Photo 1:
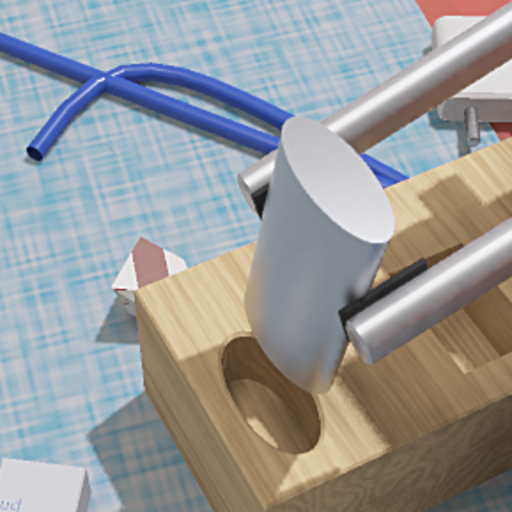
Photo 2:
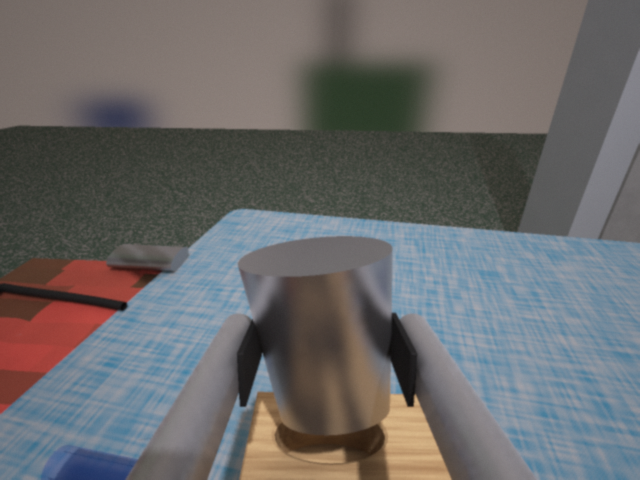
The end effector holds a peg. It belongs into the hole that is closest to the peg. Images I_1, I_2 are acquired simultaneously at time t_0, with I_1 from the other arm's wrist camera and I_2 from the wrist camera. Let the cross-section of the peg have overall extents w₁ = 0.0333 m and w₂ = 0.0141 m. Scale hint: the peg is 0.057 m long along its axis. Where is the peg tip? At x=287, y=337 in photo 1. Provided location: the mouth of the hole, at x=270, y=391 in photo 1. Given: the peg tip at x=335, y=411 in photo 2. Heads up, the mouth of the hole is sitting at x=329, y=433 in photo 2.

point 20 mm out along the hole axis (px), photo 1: x=273, y=344
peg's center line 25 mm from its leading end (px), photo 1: x=306, y=276
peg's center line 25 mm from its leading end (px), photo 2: x=327, y=356
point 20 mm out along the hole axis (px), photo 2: x=330, y=393
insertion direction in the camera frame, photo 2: [0.00, 0.89, 0.47]
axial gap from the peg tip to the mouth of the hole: 18.1 mm
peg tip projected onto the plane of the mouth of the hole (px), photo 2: x=333, y=447
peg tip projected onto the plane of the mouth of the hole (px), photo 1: x=284, y=379

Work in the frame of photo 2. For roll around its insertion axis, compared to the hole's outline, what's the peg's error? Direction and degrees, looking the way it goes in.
Counterclockwise 2.6°

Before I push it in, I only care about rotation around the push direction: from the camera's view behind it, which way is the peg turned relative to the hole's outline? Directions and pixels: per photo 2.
Counterclockwise

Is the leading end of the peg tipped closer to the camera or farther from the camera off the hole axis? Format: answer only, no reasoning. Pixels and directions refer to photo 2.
farther

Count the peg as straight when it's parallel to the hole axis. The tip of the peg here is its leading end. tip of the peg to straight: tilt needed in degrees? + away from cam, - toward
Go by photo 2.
-4.5°

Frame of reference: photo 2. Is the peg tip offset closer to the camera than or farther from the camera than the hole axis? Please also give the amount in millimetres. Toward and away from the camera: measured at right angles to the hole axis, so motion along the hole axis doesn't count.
4.6 mm closer

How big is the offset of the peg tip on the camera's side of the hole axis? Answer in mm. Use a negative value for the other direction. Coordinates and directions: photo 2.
4.6

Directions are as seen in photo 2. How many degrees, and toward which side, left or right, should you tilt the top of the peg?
5.6 degrees, right

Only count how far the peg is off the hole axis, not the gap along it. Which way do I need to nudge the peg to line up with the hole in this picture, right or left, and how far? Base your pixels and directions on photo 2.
Left, 1.5 mm

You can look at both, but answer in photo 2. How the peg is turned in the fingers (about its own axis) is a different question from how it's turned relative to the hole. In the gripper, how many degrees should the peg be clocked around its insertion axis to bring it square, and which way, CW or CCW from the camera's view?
1.9° CW

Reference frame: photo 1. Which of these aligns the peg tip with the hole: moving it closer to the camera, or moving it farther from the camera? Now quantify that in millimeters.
3.6 mm closer

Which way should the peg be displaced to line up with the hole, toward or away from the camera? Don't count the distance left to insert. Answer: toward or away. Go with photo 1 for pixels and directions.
toward
